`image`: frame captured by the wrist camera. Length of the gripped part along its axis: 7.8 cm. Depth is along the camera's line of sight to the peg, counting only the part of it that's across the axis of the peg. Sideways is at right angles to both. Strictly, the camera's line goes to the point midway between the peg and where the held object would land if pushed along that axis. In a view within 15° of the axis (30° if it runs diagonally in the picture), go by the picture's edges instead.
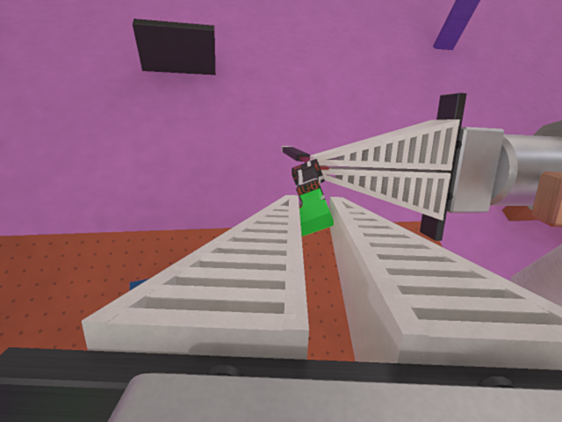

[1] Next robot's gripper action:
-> Tilt the gripped part's back end 9.8° toward the top of the picture and 5.7° further from the camera, pivoting on its leading end. Roll it 23.4° clockwise, as seen from its back end. Shift the gripped part 6.6 mm toward the top of the picture and 8.3 mm further from the camera. Then guide it straight on.

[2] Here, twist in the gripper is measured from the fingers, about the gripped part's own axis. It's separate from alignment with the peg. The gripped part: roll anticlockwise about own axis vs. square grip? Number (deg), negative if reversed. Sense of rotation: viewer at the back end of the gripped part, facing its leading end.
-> +23.4

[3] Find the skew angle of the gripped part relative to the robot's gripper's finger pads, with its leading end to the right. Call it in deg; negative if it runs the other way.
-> 0.0
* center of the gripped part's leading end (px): (307, 171)
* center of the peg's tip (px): (323, 168)
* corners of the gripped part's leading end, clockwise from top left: (291, 168), (316, 158), (323, 175), (298, 185)
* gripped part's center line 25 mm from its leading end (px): (309, 183)
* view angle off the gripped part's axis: 14.1°
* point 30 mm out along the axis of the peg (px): (339, 176)
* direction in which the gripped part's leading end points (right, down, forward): [0.02, -0.34, 0.94]
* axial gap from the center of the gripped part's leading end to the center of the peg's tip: 2.0 mm
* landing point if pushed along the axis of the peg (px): (306, 171)
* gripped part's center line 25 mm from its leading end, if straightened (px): (317, 179)
